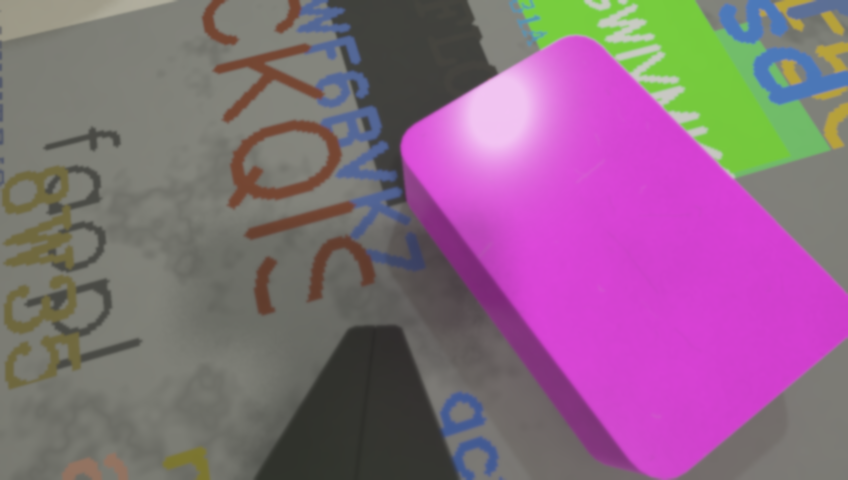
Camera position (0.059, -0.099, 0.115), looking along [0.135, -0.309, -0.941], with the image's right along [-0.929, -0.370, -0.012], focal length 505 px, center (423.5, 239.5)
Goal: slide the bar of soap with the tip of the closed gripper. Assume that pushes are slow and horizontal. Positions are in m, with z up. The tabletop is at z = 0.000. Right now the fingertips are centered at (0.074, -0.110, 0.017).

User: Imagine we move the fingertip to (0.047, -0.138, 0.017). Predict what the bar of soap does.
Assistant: It slides along with almost no turn.

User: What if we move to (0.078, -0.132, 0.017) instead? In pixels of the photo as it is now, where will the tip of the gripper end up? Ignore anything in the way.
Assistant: (401, 225)

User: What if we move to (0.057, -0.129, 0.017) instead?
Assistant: (492, 275)

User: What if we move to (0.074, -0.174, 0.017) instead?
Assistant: (486, 75)

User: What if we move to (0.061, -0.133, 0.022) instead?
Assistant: (481, 242)
